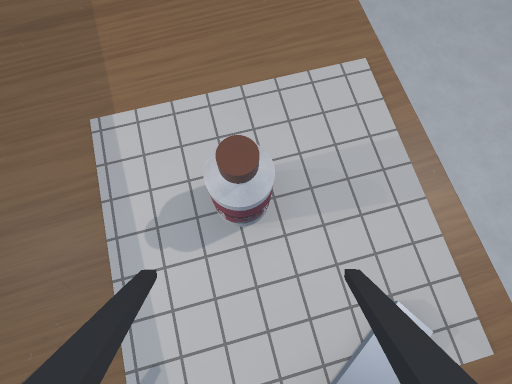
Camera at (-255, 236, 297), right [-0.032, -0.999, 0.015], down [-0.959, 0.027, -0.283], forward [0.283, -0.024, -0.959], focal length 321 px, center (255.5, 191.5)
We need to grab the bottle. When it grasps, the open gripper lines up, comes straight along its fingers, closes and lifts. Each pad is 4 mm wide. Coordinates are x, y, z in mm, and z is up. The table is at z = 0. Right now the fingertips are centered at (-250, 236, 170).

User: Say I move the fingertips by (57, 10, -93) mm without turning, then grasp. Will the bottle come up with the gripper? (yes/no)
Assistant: no
